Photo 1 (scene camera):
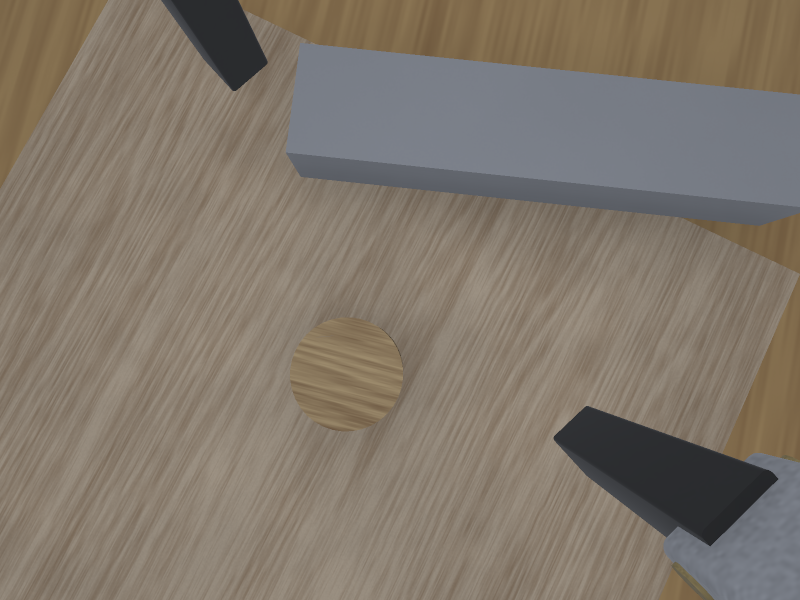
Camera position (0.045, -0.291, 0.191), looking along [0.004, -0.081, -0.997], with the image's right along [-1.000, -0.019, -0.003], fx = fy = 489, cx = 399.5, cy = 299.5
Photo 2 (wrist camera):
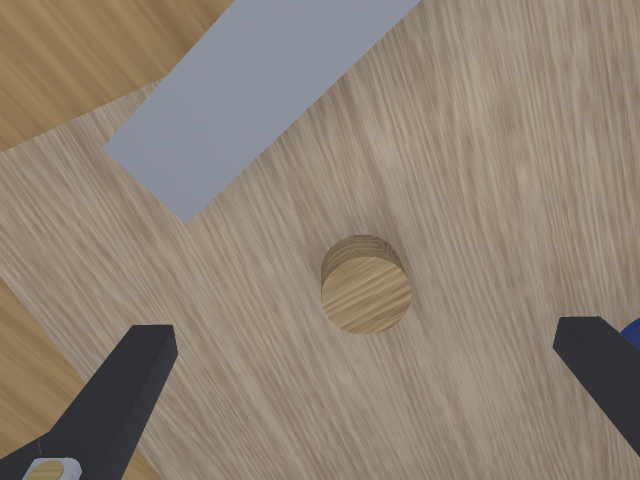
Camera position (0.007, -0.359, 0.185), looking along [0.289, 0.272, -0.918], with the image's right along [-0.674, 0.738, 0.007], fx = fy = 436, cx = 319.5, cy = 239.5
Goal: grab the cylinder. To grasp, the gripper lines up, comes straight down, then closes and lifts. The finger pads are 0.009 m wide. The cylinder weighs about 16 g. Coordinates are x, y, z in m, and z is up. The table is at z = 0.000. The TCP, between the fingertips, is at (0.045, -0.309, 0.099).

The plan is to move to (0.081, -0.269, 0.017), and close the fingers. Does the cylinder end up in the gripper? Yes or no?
No

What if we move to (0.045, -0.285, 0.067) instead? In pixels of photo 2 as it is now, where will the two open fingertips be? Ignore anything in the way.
(268, 322) and (550, 316)

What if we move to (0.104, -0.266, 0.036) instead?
(221, 389) and (428, 385)
